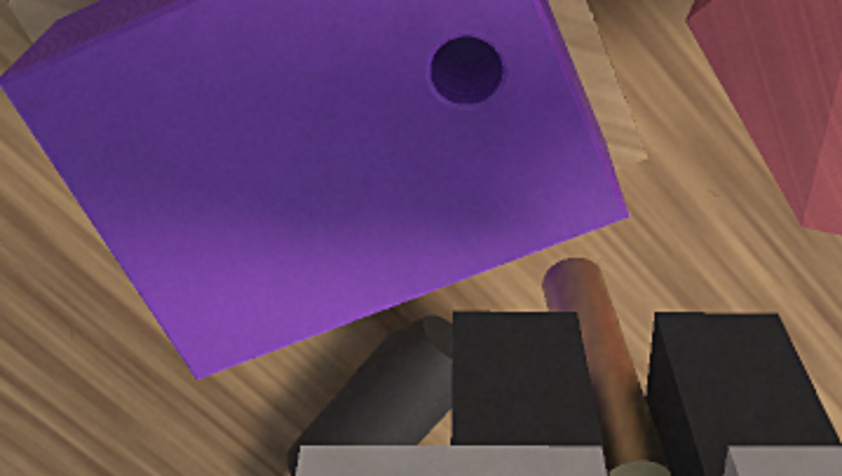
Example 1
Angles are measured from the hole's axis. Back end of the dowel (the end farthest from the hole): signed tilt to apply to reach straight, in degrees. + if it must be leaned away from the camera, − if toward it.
-6°
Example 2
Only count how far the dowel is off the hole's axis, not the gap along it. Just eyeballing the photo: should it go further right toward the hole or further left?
It should go further left.
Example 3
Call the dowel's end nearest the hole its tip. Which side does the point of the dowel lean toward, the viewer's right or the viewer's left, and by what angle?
The viewer's left, 4°
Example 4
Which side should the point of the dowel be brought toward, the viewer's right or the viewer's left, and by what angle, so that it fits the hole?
The viewer's right, 4°
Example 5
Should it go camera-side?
Yes.
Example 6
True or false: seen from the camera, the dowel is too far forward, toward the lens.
False
